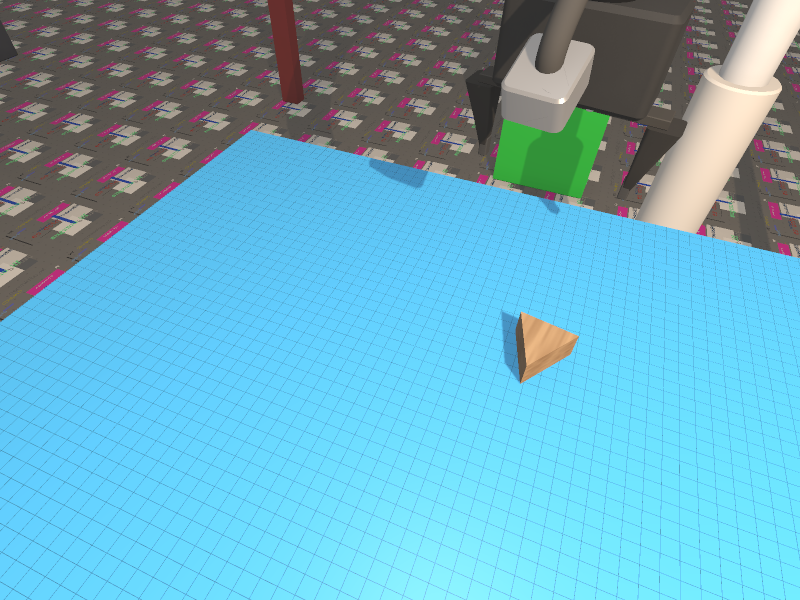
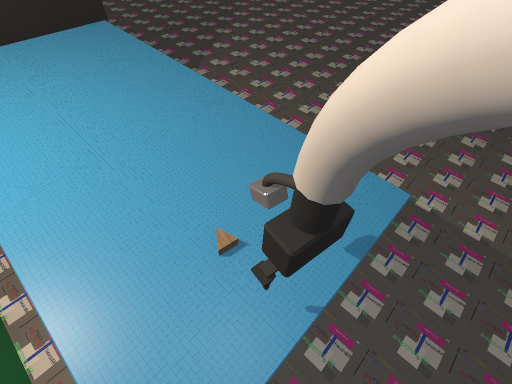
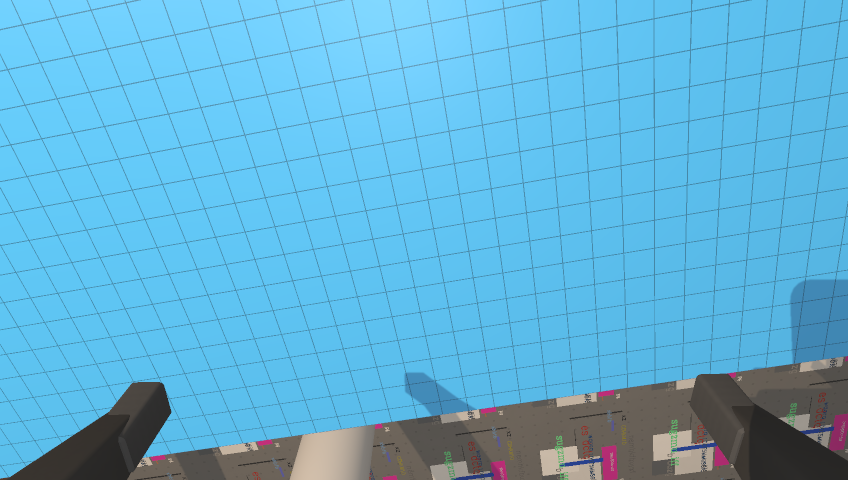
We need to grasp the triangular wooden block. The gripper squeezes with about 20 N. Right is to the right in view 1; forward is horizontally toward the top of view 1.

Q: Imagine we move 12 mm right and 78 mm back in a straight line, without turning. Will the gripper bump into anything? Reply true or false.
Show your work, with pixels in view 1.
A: Path of the gripper's tip: [549, 173] to [594, 240]
Height above the table: 60 mm to 60 mm
Nothing is in the way.
Answer: false
